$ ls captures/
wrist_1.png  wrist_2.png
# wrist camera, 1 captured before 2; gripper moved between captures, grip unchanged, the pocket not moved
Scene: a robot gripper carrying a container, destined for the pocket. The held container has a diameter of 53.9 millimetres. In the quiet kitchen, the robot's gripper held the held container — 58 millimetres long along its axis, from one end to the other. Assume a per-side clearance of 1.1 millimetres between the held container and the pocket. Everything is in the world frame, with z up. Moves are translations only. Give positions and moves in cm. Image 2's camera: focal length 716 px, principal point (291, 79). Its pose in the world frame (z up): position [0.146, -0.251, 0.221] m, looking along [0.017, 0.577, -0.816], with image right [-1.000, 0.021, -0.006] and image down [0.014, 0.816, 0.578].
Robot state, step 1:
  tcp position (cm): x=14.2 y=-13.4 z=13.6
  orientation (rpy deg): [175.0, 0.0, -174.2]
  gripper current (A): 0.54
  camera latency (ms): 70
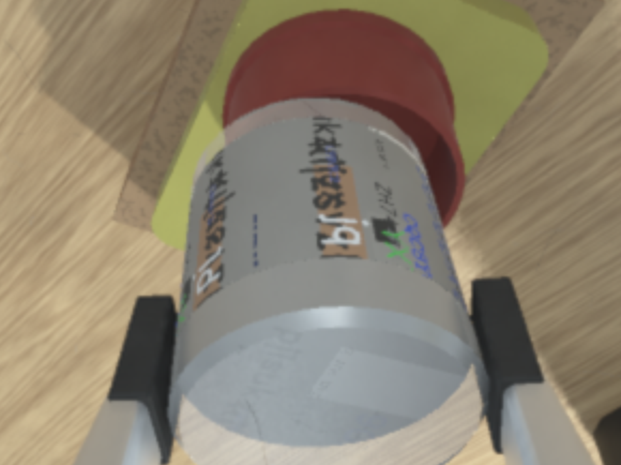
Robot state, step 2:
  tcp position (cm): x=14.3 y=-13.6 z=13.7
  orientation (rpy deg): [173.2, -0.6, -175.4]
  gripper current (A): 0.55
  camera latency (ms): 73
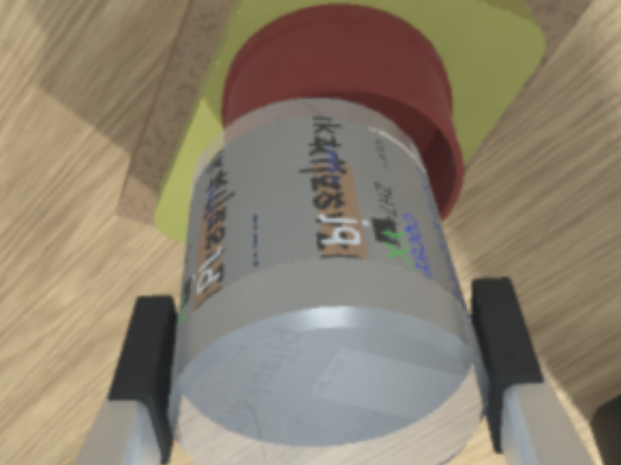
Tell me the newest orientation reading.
[173.2, -0.6, -175.4]
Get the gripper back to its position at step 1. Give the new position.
x=14.2 y=-13.4 z=13.6
